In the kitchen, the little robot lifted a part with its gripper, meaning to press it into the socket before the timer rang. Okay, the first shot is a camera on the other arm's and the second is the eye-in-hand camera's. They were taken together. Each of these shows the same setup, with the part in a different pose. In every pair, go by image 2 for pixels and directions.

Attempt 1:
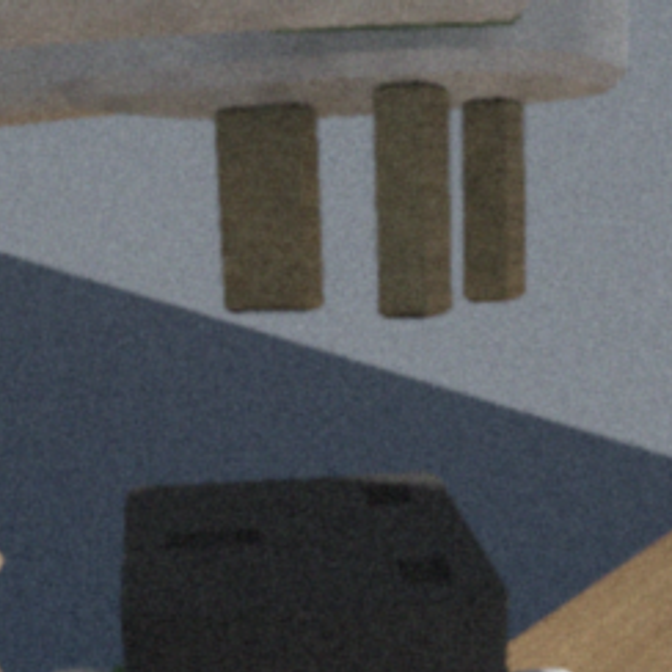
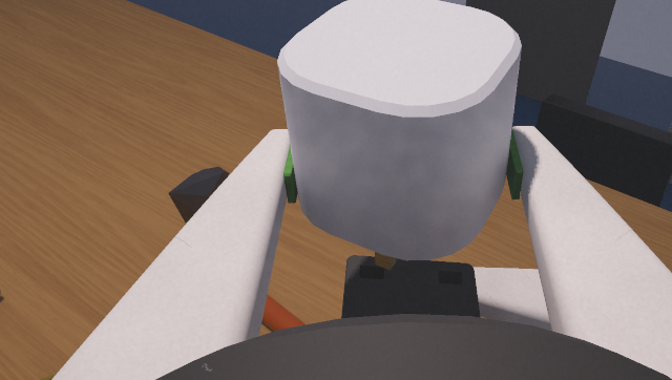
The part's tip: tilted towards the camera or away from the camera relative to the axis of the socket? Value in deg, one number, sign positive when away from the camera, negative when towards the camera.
1
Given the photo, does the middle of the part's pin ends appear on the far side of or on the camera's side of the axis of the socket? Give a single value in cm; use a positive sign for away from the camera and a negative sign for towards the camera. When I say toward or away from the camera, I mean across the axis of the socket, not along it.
0.5
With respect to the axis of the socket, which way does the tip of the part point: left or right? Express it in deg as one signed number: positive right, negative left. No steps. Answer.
7
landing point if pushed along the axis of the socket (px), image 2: (396, 285)

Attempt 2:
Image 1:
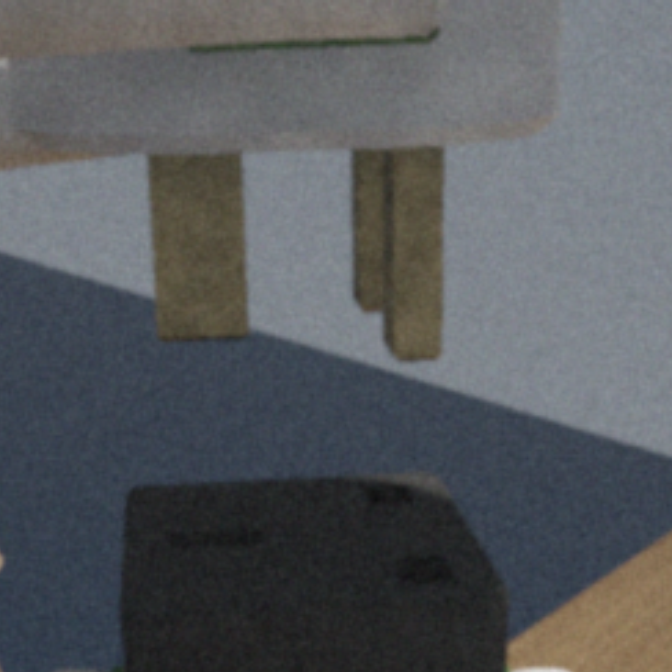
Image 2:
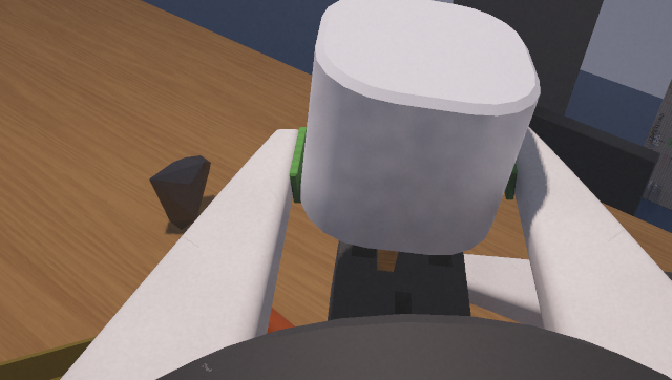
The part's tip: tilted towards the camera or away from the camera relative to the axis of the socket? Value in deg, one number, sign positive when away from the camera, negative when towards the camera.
0
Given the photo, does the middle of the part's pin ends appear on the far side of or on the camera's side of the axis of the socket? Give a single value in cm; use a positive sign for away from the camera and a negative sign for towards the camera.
-0.1
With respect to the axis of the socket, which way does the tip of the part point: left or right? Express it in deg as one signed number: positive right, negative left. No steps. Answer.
0
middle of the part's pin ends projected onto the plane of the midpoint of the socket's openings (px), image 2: (375, 279)

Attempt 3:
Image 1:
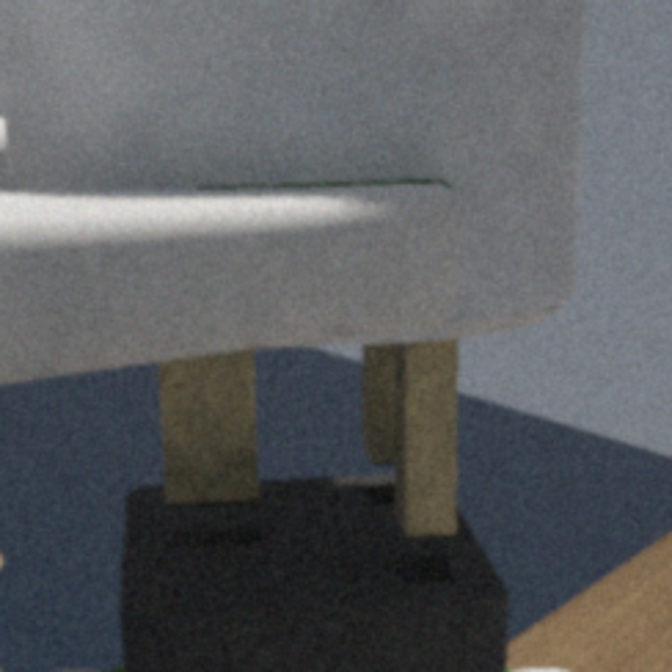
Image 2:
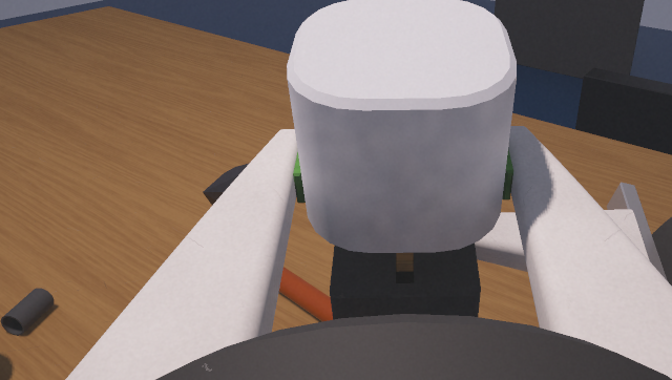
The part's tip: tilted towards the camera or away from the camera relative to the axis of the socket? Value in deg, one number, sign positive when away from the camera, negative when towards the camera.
0
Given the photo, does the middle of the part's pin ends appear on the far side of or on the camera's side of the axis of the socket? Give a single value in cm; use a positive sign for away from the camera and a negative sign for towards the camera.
0.0
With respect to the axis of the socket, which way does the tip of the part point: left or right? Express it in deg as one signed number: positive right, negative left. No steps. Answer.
0
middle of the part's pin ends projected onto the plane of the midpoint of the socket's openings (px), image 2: (404, 246)

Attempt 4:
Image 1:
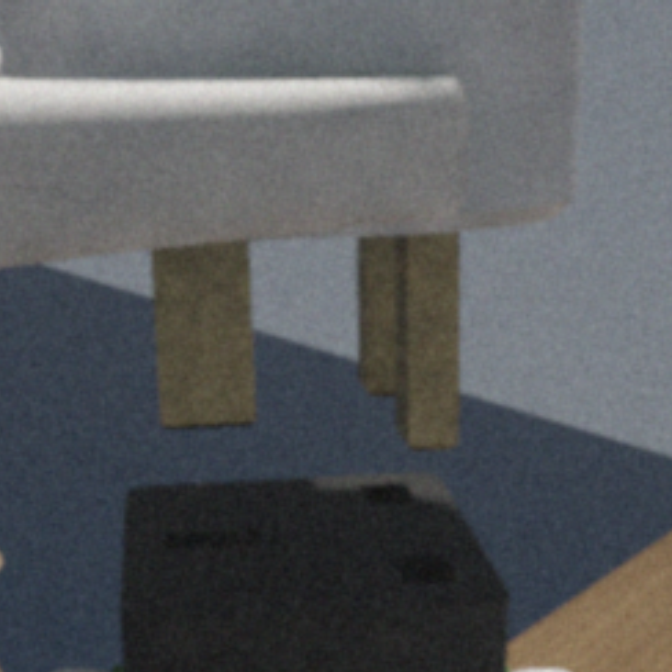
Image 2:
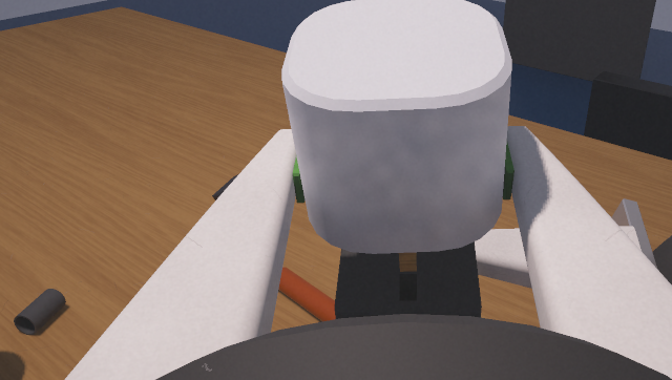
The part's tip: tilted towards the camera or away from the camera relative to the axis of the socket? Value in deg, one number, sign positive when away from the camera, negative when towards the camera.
0
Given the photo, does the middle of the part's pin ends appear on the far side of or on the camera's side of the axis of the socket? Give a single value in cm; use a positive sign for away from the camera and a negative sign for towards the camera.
0.0
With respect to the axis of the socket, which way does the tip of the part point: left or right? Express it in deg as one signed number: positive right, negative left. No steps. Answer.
2
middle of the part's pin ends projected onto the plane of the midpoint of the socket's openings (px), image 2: (408, 264)
